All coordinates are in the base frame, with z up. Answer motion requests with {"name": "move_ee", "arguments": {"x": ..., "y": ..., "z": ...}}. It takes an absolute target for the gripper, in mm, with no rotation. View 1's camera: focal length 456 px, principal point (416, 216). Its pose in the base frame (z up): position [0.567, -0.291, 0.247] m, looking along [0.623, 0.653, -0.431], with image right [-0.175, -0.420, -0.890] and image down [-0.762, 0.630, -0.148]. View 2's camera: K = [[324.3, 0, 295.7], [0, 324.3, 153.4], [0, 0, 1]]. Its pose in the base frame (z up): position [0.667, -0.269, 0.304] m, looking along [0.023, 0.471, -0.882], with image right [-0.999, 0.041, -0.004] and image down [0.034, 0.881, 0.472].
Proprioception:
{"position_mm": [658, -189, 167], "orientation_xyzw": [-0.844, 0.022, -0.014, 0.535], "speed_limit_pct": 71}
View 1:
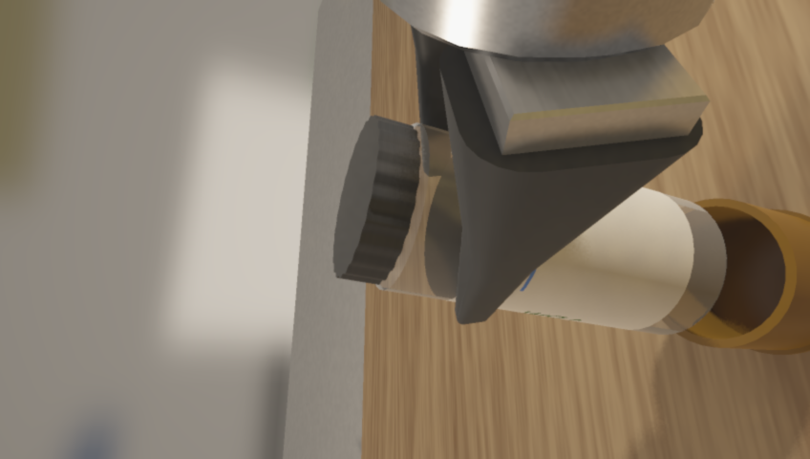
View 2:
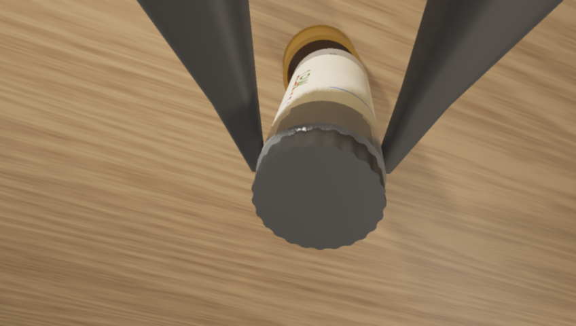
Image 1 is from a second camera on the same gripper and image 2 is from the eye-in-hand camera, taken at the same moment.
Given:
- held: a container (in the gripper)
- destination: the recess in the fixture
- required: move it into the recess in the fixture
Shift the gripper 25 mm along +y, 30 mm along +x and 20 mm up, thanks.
{"name": "move_ee", "arguments": {"x": 688, "y": -164, "z": 187}}
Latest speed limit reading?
71%
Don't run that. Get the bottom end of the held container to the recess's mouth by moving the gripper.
{"name": "move_ee", "arguments": {"x": 661, "y": -187, "z": 133}}
